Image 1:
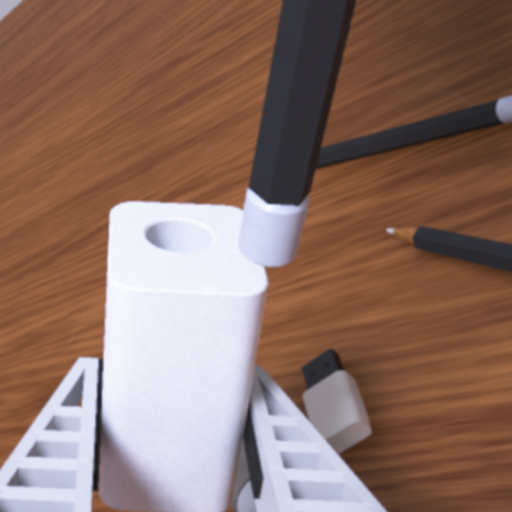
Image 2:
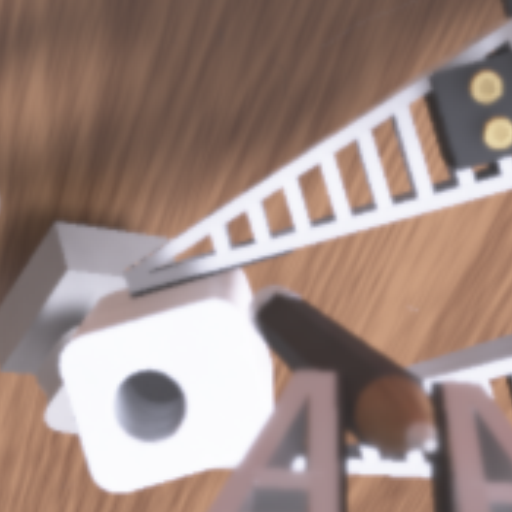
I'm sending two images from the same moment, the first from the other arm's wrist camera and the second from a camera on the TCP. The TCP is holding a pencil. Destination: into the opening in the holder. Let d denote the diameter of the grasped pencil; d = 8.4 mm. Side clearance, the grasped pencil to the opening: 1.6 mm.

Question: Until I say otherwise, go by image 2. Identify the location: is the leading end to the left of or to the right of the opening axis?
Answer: right
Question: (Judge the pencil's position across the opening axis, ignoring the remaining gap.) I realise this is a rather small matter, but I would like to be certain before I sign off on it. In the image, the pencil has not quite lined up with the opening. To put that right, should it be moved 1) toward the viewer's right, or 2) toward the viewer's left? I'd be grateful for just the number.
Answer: 2
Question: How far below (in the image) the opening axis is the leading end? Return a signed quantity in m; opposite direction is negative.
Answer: -0.016
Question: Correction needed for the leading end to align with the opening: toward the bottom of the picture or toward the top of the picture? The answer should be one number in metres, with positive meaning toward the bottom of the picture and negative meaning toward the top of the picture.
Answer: 0.016
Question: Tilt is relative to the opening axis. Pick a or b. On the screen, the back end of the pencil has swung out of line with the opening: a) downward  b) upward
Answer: b
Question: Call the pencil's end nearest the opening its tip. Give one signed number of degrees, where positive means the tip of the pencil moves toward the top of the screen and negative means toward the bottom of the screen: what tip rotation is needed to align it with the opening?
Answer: 2.6
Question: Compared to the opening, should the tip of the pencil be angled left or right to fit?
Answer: Right.
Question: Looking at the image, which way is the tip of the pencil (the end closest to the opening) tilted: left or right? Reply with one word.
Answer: left
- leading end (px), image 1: (266,252)
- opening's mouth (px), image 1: (179,234)
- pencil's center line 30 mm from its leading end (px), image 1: (307,58)
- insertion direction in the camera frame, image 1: [-0.03, 0.86, 0.51]
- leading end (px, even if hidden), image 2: (274,312)
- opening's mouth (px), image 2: (148,405)
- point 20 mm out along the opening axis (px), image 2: (138,434)
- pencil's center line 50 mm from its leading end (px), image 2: (324,355)
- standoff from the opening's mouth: 0.011 m
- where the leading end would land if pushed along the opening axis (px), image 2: (274,302)
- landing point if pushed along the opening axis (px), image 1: (255,315)
